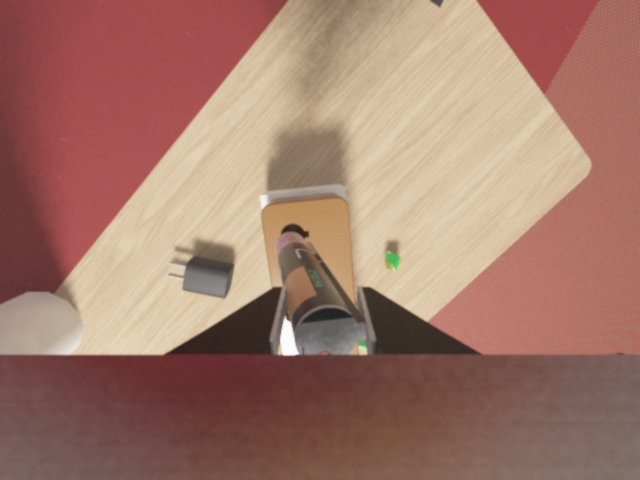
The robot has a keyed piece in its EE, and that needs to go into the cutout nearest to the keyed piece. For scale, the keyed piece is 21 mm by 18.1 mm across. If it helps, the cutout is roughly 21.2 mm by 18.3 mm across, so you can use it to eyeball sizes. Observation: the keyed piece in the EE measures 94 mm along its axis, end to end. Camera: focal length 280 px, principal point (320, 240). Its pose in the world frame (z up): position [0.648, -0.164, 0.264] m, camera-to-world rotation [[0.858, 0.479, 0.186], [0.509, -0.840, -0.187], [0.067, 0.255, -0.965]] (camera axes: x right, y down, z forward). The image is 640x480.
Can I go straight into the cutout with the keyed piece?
No. Tilt the keyed piece's back end 8.2 degrees to the left, pivoting on its tip. Turn it 5.4 degrees anticlockwise, as seen from its back end. Move the keyed piece 4.1 mm toward the bottom of the picture. Then slide it straight in.

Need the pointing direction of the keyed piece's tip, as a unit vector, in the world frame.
[-0.12, -0.08, -0.99]

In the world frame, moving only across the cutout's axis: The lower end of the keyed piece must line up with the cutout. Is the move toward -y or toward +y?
-y

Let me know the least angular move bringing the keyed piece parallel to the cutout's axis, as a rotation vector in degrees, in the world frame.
[5, -7, 0]
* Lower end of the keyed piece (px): (290, 246)
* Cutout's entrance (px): (292, 235)
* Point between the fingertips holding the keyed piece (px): (322, 295)
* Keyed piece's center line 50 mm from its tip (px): (303, 278)
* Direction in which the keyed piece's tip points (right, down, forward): [-0.21, -0.24, 0.95]
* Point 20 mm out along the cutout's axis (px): (292, 242)
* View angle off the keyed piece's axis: 16.6 degrees
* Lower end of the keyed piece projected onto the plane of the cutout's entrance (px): (292, 230)
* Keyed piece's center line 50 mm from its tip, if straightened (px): (286, 280)
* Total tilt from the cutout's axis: 8.2 degrees
